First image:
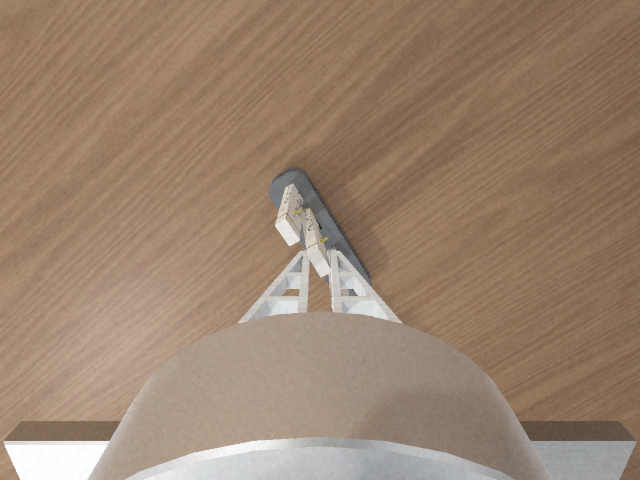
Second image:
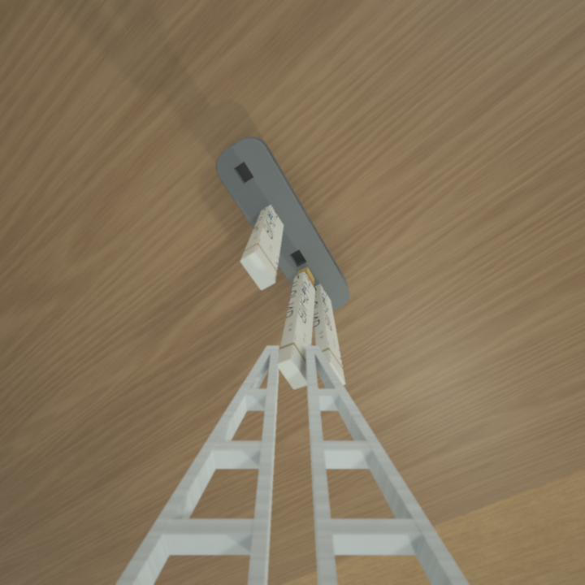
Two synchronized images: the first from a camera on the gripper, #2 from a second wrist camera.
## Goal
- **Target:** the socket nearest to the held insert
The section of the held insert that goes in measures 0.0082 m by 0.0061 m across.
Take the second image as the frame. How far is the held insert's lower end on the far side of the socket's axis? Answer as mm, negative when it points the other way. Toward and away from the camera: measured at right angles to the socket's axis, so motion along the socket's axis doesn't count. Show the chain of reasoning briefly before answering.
The second image: tip at (306, 274), socket at (298, 258)
The first image: tip at (308, 213), socket at (315, 225)
Let g be the gap along the axis, d the offset away from the second image's camera, and s the offset to the right in the second image
s ≈ 4.3 mm
In the second image it looks 9.0 mm out along the axis: 0.36 g + 0.93 d - 0.03 s = 9.0
In the first image it looks -8.3 mm out along the axis: 0.35 g - 0.94 d + 0.03 s = -8.3
Solving: g = 1.1 mm, d = 9.4 mm
Answer: 9.4

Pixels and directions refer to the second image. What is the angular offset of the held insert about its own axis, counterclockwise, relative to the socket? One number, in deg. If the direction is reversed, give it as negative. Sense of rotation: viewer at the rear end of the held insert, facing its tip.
-3

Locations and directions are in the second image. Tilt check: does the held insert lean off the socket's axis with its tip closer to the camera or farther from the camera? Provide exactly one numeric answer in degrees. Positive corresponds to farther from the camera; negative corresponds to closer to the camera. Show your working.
If it were straight, the held insert would be seen about 24° from end-on
It's seen about 26° from end-on
Its rear end leans 26 - 24 = 2° farther from the camera, so its tip points closer to the camera
Answer: -2

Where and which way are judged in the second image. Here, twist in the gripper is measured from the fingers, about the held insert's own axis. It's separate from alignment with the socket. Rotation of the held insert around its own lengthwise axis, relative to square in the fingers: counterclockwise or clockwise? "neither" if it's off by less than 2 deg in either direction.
Counterclockwise

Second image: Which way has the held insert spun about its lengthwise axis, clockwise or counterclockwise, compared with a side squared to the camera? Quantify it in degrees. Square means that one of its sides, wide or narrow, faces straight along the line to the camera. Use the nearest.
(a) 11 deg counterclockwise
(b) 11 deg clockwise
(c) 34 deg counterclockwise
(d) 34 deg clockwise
c

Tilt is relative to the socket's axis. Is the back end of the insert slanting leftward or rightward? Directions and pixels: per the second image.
It slants leftward.

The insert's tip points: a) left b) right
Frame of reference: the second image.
b

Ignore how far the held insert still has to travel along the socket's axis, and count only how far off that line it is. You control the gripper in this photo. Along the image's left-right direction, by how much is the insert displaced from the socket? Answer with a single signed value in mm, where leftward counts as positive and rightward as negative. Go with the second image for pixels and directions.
-4.3 mm
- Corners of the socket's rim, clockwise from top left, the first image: (308, 223), (316, 218), (322, 228), (314, 233)
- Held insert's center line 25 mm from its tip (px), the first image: (311, 225)
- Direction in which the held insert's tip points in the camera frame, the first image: [-0.09, -0.35, 0.93]
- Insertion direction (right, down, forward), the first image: [-0.02, -0.38, 0.92]
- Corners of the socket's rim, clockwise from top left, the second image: (289, 255), (299, 249), (306, 261), (297, 267)
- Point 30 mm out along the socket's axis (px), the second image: (298, 281)
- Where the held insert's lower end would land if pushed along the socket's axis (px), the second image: (306, 273)
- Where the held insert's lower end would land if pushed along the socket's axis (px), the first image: (308, 212)

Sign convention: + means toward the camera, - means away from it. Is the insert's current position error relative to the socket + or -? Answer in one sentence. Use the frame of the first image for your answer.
The error is +.

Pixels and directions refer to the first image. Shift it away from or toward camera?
Away
